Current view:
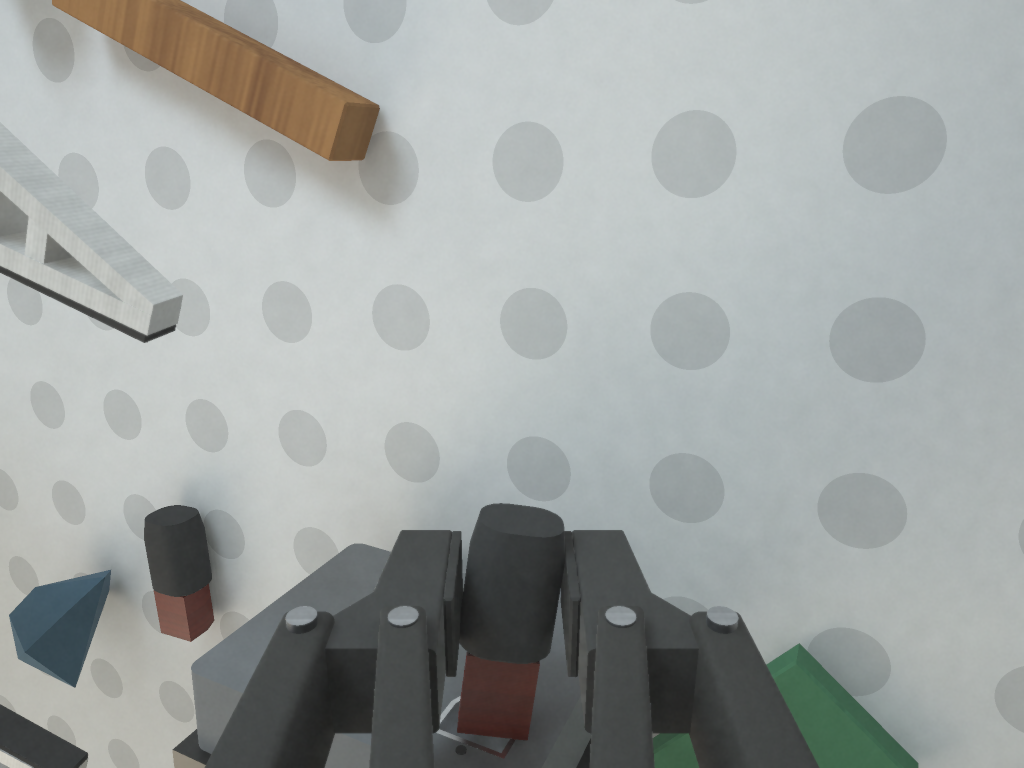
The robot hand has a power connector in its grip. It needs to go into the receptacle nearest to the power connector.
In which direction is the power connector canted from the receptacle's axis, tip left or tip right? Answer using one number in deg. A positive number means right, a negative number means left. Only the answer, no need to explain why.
-5
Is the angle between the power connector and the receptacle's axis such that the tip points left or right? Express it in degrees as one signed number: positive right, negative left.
-5
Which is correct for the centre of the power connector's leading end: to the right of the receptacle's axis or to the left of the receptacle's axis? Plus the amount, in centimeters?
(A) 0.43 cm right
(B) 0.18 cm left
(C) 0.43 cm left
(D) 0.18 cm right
D
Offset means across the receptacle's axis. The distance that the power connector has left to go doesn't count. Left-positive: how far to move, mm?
1.8 mm
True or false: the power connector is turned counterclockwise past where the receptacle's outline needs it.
True
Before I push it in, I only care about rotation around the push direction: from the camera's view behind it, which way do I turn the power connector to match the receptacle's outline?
Clockwise
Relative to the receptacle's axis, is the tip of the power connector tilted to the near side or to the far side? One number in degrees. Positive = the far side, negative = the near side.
-5
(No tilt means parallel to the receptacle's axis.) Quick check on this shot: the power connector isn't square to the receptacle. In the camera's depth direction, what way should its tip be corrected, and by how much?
Away from the camera, 5°
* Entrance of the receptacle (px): x=483, y=719
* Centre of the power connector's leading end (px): x=492, y=716
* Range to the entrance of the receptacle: 16.1 cm
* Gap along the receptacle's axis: 0.10 cm
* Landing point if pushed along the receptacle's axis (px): x=492, y=720
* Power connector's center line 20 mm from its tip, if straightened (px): x=496, y=626
